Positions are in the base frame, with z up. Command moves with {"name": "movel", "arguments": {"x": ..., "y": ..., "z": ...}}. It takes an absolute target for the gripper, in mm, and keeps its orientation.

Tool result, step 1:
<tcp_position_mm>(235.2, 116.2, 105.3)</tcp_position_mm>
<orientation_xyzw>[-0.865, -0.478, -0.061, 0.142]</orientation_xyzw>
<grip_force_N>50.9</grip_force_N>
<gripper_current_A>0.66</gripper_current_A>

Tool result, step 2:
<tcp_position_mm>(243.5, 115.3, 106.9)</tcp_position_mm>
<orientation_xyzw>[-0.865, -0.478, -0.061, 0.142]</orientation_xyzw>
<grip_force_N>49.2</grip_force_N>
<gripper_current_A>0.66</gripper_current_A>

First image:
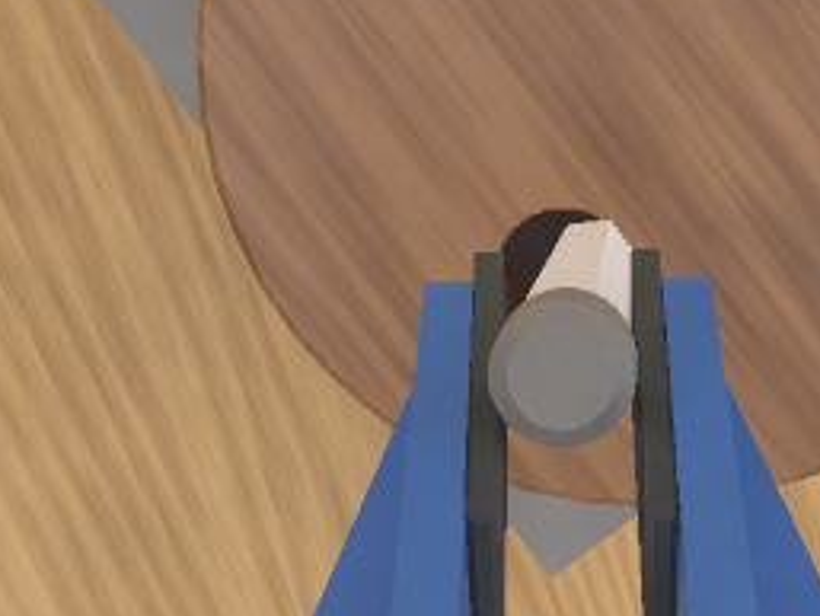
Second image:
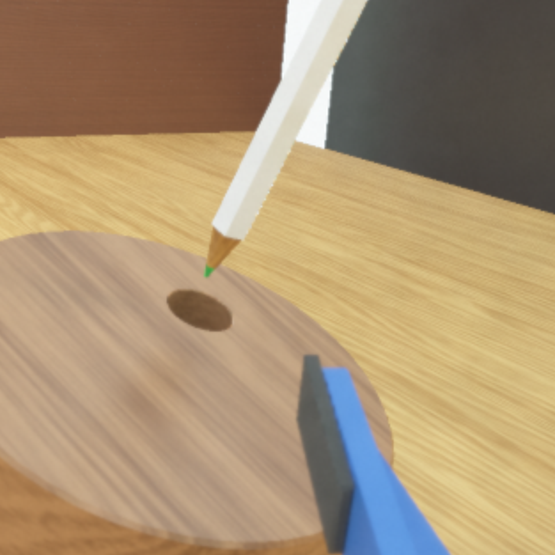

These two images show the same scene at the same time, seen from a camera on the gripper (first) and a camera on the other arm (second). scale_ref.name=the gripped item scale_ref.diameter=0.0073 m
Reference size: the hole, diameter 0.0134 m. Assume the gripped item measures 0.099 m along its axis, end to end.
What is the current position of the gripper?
(243.5, 115.3, 106.9)
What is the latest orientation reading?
[-0.865, -0.478, -0.061, 0.142]
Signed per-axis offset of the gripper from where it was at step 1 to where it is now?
(8.3, -0.9, 1.6)
